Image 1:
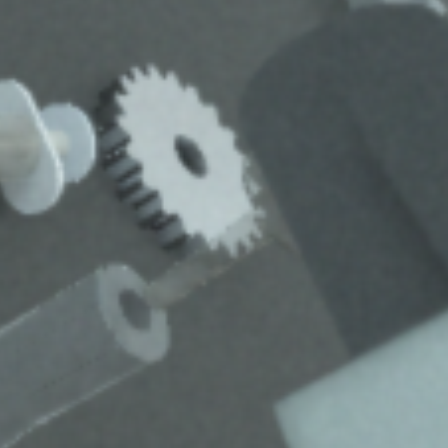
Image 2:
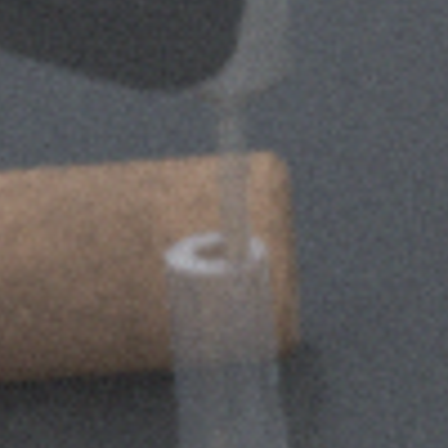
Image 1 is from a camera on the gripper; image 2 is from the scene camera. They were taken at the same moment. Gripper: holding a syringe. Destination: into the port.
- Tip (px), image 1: (152, 299)
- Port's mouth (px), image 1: (135, 309)
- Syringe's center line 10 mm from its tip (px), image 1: (212, 258)
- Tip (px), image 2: (237, 257)
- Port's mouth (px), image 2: (215, 251)
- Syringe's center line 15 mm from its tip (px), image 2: (230, 132)
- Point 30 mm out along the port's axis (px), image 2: (192, 5)
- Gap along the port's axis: 0 mm
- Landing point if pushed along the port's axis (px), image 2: (237, 259)
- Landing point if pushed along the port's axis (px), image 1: (151, 300)
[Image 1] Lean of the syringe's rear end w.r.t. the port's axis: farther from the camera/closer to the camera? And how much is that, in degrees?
1.3° closer
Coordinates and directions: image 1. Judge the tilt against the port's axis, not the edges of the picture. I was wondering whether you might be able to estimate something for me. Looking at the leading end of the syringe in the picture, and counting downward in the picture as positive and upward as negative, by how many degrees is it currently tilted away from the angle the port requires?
+3.5°
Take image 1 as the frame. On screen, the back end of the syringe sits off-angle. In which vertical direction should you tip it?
Down
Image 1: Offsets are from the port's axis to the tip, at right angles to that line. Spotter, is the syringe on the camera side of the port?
No
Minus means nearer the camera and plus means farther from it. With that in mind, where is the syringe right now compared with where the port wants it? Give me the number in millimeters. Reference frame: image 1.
+4 mm
